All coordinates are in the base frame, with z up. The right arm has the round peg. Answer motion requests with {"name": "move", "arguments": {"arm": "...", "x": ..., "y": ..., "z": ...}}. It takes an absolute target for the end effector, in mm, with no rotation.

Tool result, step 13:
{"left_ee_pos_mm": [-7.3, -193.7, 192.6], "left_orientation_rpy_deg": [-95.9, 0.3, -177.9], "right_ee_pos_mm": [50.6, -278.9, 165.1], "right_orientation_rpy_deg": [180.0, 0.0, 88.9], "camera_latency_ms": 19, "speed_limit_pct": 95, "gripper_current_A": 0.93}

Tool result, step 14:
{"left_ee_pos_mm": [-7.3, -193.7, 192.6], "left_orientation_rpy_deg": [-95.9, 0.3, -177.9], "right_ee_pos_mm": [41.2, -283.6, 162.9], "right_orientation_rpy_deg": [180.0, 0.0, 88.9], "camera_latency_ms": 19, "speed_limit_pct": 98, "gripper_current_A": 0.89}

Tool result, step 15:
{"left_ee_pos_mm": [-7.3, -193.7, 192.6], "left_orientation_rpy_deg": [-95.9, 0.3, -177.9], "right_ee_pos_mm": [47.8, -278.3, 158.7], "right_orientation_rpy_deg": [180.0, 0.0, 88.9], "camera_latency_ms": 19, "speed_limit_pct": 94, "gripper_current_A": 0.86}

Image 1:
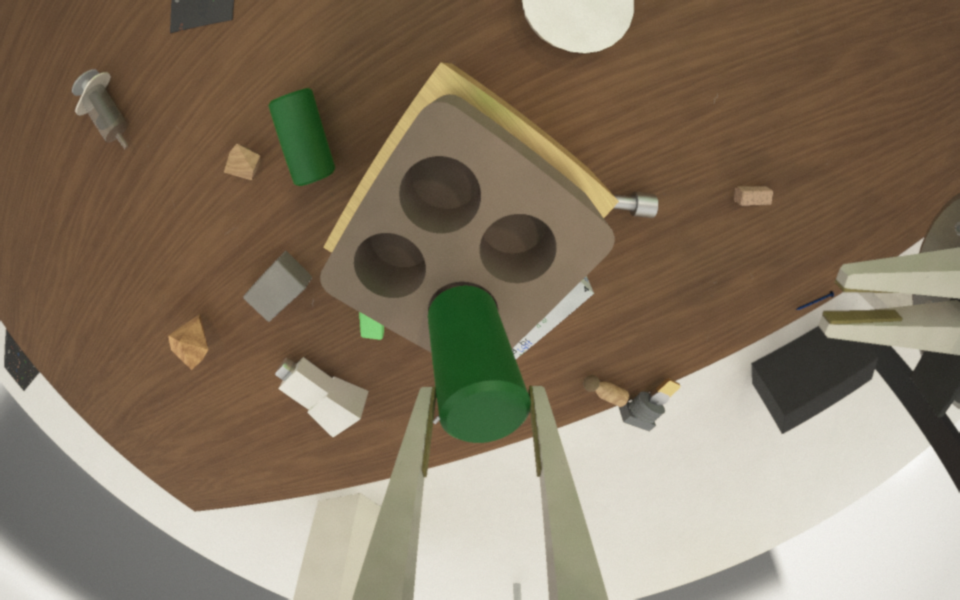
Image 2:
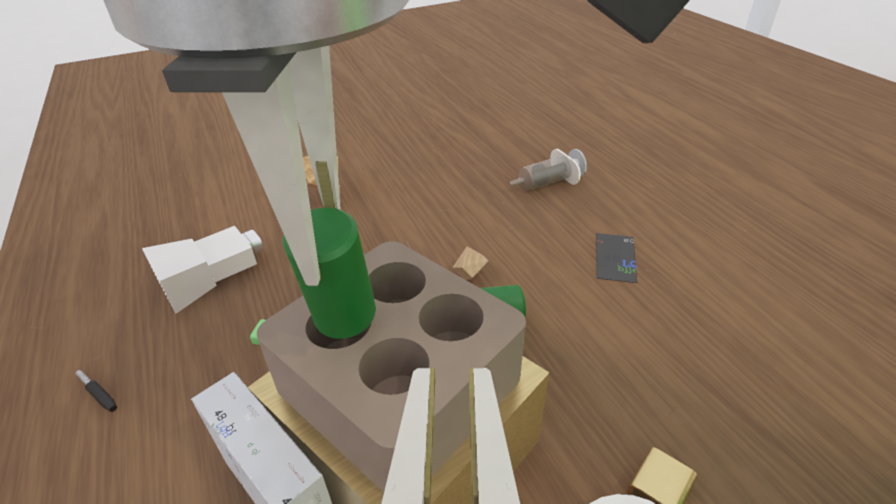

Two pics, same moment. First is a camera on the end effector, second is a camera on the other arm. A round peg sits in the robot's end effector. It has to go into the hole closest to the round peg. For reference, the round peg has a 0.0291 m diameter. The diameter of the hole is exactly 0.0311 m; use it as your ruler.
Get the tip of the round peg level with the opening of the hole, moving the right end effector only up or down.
{"name": "move", "arguments": {"arm": "right", "x": 47.8, "y": -278.3, "z": 151.9}}
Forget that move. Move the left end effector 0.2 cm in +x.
{"name": "move", "arguments": {"arm": "left", "x": -5.3, "y": -193.7, "z": 192.6}}
